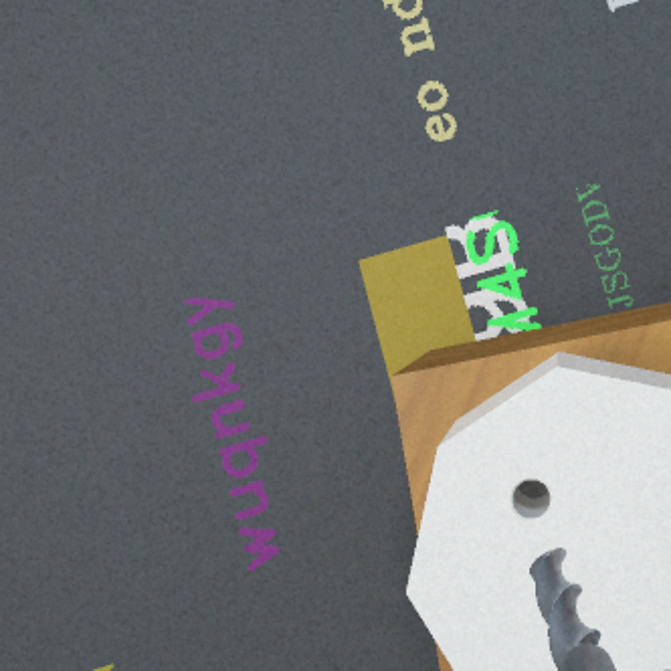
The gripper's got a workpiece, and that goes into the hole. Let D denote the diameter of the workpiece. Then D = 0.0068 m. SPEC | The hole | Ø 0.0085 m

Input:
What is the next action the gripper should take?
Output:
Swing the workpiece's tail end 7.4 degrees left, pivoting on its leading end. Shift the workpiece 5 mm left and 4 mm down in the image. Then guide it straight in.
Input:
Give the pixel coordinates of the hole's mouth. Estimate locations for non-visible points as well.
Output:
(531, 499)
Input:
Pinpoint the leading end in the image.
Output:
(548, 561)
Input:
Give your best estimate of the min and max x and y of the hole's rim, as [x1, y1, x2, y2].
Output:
[512, 480, 550, 519]
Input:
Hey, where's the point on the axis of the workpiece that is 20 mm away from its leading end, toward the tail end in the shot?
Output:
(563, 606)
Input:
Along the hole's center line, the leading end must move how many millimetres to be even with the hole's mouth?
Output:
Hard to tell from nearly end-on: about 53 to 76 mm. A look from the side would help.
